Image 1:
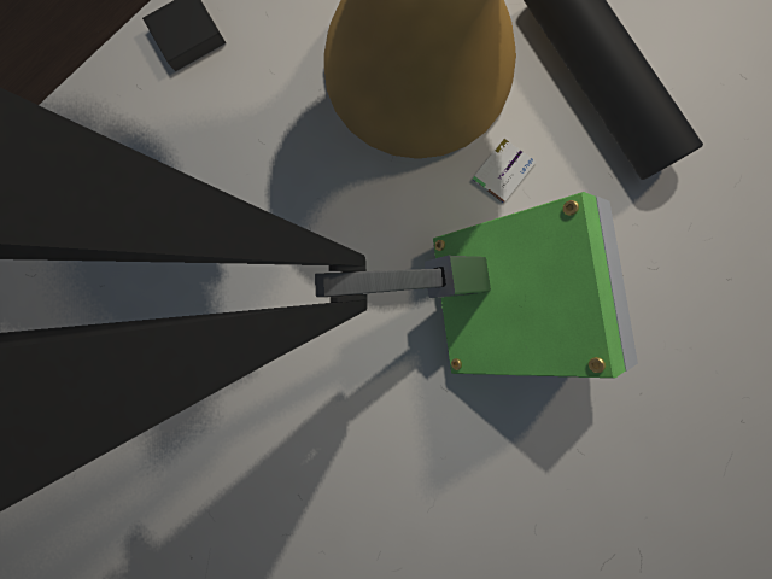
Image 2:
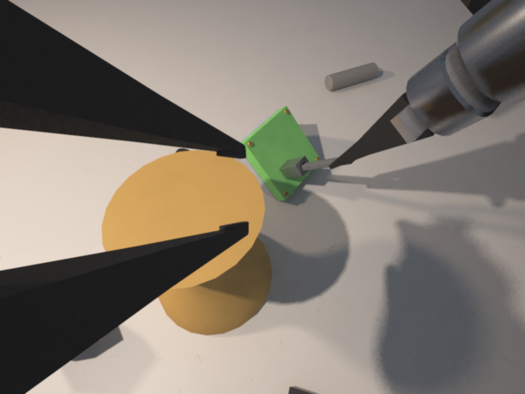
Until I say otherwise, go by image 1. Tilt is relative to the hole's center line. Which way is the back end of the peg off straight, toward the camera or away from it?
Away from the camera, by 2°.
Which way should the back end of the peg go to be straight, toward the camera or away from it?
Toward the camera, by 2°.
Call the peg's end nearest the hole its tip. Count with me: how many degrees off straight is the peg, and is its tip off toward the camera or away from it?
2 degrees, toward the camera.
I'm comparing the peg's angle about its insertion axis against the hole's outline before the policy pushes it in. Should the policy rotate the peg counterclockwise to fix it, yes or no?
Yes.
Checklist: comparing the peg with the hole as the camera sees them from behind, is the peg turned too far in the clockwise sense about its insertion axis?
Yes
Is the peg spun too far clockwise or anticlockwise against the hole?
clockwise
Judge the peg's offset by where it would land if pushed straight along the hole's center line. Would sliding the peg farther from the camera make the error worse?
Yes
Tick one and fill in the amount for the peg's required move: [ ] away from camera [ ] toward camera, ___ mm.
Toward camera, 1.1 mm
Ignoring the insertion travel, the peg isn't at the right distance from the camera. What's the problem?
It's too far from the camera.
